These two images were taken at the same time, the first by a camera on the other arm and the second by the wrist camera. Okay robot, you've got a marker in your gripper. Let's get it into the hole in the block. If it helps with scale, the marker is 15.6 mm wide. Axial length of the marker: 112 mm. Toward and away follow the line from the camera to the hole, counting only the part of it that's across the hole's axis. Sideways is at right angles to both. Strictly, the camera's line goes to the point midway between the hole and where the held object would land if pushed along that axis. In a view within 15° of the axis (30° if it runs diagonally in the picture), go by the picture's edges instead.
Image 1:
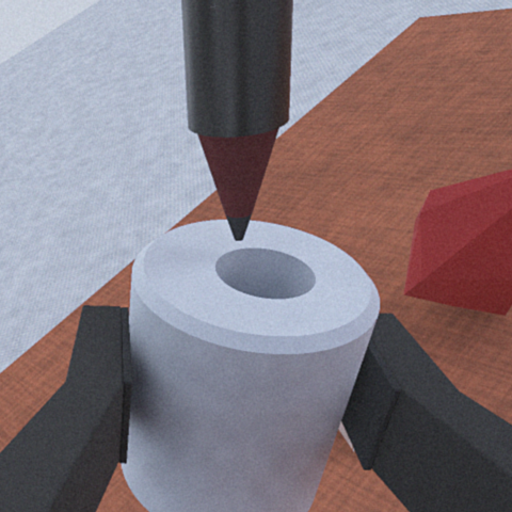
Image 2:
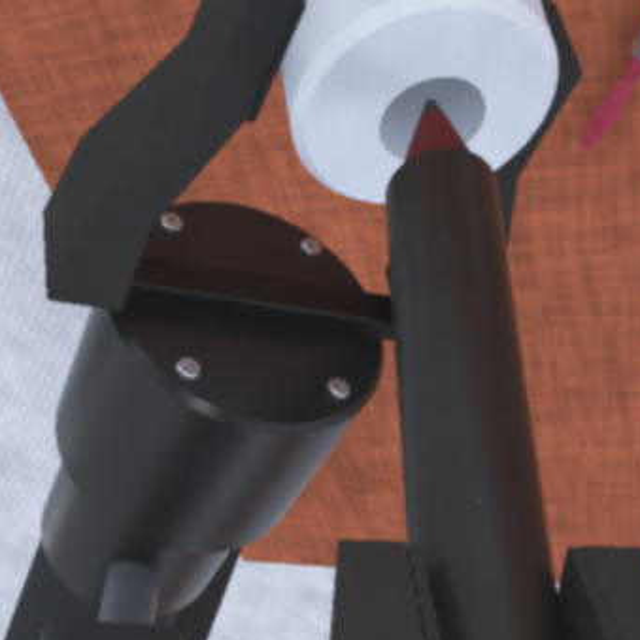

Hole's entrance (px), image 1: (264, 271)
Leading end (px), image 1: (238, 239)
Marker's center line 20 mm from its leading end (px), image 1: (237, 124)
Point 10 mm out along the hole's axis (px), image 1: (275, 218)
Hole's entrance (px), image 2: (432, 121)
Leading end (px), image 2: (430, 103)
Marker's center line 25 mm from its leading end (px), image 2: (442, 215)
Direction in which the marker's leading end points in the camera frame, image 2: [0.04, -0.85, 0.52]
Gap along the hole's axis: 3 mm
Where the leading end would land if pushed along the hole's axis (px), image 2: (426, 88)
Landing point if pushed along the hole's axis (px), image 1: (236, 255)
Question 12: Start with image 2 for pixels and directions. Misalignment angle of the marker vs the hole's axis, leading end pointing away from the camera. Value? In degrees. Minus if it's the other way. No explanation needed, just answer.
+8
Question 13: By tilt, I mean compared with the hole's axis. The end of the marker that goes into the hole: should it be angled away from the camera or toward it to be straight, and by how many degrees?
Toward the camera, 8°
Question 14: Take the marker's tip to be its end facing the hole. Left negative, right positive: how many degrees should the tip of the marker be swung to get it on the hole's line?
-5°
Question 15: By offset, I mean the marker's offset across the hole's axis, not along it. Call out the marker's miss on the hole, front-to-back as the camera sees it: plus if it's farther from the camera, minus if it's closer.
-7 mm
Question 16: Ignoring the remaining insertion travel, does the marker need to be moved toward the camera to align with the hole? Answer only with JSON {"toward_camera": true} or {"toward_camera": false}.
{"toward_camera": false}
